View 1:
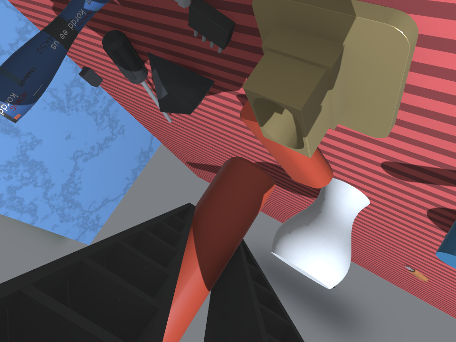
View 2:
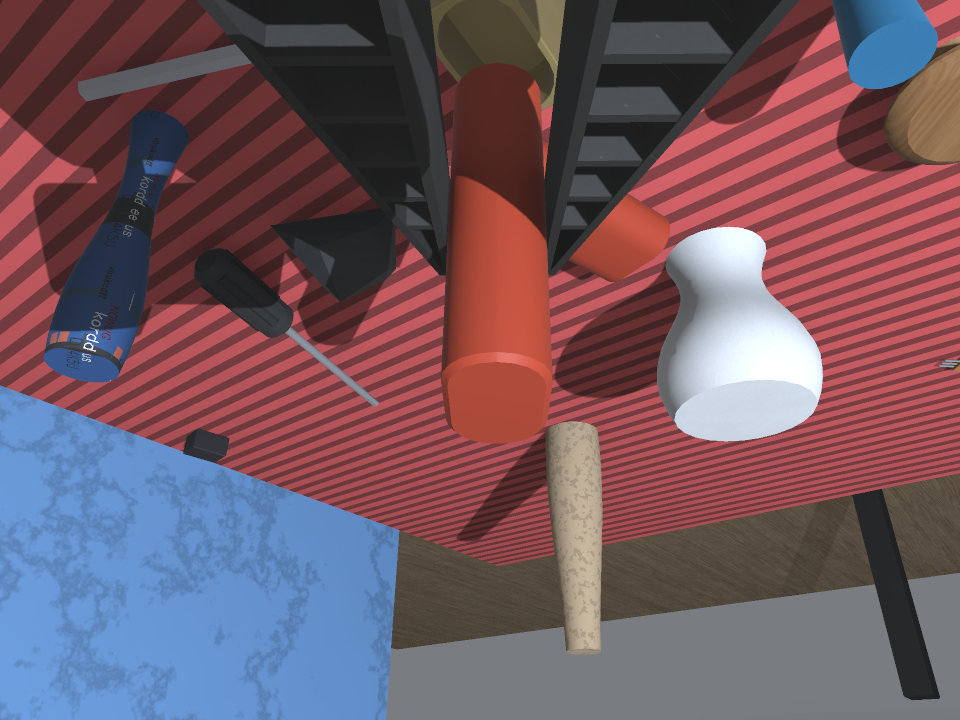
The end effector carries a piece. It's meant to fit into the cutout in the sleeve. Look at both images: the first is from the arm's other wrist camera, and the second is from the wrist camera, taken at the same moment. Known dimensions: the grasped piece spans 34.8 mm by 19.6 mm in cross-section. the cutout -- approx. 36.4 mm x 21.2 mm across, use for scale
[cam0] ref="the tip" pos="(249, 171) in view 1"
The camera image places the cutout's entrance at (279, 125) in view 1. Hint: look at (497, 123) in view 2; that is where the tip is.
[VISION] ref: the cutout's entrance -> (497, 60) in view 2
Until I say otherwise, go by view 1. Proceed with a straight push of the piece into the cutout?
No. Twist the piece 32 degrees counterclockwise, as seen from its tail end. Then slide it straight in.
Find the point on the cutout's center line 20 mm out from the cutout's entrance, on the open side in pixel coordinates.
(253, 166)
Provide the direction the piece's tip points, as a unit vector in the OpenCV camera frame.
[0.54, -0.82, 0.18]
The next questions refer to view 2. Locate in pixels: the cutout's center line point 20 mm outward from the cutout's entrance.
(497, 115)
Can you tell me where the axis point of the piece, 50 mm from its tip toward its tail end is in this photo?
(496, 295)
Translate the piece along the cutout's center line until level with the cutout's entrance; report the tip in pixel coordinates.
(497, 60)
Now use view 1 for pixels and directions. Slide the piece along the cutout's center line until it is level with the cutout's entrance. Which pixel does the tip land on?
(279, 125)
